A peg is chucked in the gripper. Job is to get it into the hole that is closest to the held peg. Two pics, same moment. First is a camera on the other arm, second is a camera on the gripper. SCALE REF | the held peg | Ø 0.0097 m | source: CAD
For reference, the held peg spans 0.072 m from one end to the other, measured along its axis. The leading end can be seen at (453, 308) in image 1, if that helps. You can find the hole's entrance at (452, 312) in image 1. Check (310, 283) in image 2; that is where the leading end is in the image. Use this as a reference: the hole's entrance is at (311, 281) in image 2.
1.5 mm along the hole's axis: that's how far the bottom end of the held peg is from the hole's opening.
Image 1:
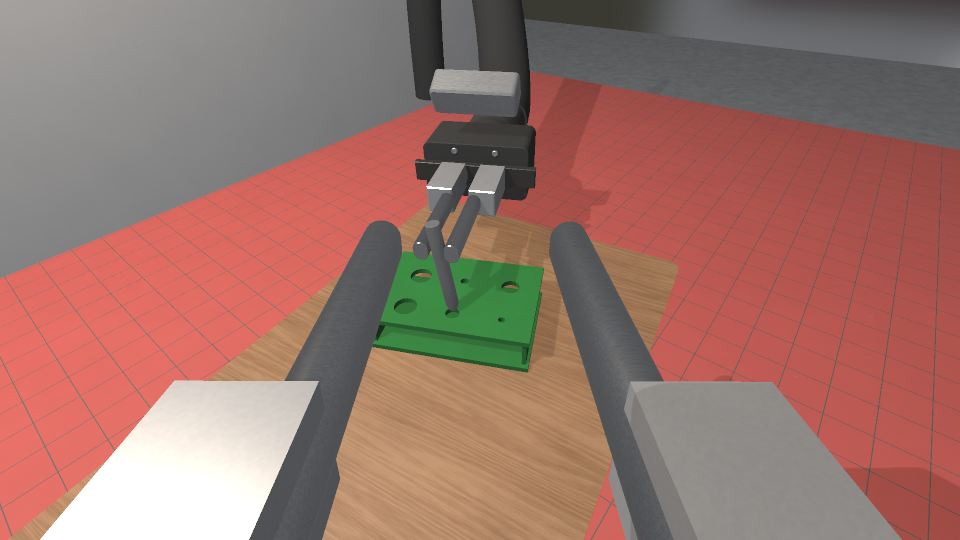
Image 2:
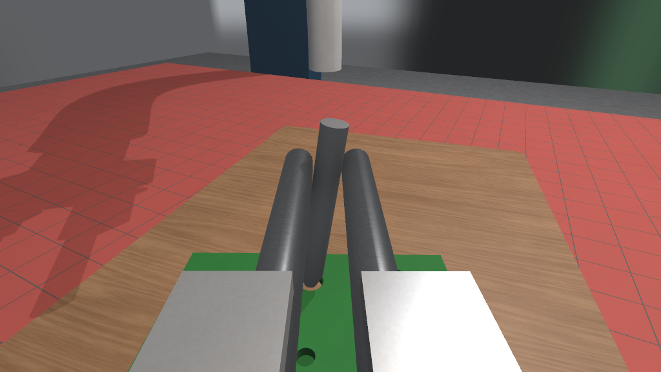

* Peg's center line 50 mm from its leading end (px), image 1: (439, 252)
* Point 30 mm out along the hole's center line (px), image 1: (449, 281)
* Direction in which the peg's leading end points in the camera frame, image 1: [0.16, 0.79, 0.59]
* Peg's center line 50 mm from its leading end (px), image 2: (325, 182)
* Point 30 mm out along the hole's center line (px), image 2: (309, 225)
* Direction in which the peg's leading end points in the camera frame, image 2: [-0.14, 0.86, 0.48]
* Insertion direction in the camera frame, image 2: [-0.01, 0.88, 0.48]
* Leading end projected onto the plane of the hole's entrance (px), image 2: (310, 285)
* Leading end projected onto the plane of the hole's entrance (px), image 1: (453, 310)

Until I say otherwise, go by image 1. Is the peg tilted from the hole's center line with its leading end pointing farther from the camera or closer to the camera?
Closer

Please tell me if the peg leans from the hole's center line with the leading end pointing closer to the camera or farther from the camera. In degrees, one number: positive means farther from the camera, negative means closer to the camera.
-2.7

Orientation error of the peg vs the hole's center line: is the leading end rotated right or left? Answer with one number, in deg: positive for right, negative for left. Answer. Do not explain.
+7.1

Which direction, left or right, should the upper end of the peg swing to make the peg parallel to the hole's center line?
Right

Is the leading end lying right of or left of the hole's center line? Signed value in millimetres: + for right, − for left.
+1.1

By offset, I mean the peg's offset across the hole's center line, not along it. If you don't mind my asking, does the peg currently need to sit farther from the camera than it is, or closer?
closer

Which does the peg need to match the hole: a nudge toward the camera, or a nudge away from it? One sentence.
It needs a nudge toward the camera.

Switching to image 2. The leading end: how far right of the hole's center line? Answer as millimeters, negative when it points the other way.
-0.4

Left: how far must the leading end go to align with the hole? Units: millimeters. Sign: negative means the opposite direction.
-0.4

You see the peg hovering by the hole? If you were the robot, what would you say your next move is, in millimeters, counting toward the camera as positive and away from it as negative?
-2.7 mm

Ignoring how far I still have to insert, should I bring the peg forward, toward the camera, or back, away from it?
I should bring it back.
